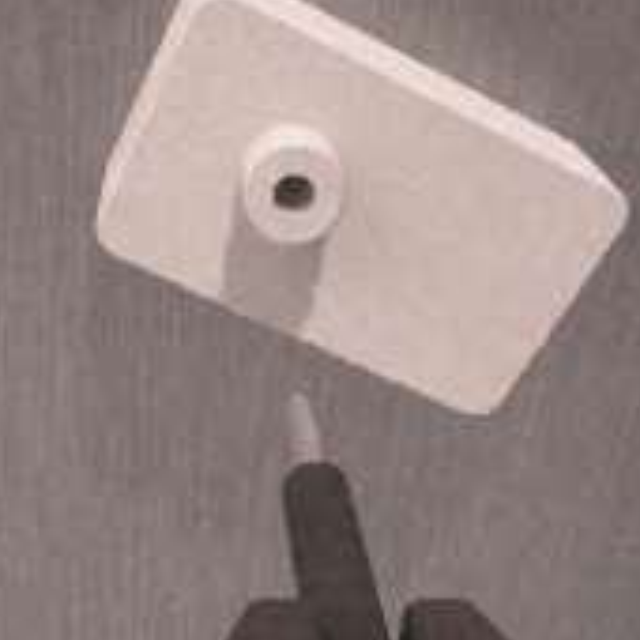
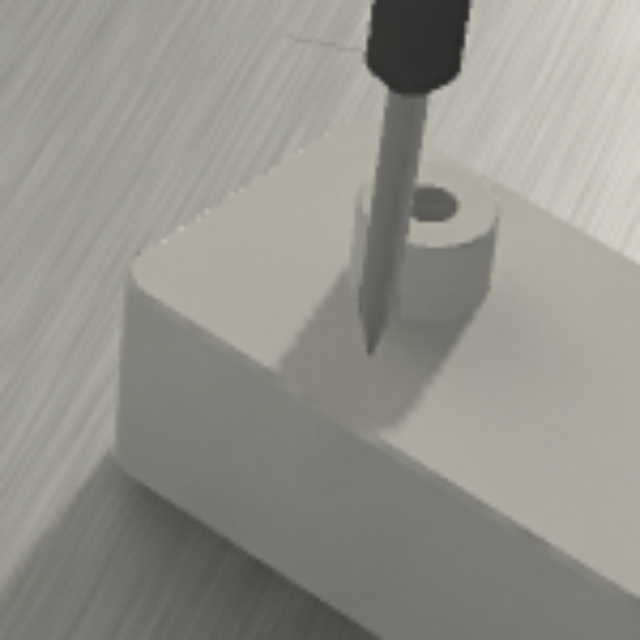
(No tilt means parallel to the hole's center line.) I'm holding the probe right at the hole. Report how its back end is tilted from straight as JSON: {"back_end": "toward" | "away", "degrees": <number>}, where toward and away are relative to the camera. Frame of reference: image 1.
{"back_end": "toward", "degrees": 4}
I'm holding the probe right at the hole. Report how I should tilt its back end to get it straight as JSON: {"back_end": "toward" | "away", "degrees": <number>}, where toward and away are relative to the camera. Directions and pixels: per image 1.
{"back_end": "away", "degrees": 4}
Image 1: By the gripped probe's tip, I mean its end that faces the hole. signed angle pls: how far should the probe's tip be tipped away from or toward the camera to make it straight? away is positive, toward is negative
-4°
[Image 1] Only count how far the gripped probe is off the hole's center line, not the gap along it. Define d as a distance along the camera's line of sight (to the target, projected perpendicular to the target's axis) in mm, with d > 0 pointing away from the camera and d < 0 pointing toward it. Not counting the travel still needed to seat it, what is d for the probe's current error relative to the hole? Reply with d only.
29.8
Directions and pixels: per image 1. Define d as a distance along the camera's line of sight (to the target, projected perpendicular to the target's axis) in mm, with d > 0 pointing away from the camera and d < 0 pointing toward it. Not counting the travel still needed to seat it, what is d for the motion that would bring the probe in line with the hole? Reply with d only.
-29.8
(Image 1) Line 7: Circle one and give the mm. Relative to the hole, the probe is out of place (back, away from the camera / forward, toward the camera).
Back, away from the camera, 29.8 mm
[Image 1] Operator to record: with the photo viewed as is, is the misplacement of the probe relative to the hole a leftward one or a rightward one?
Leftward
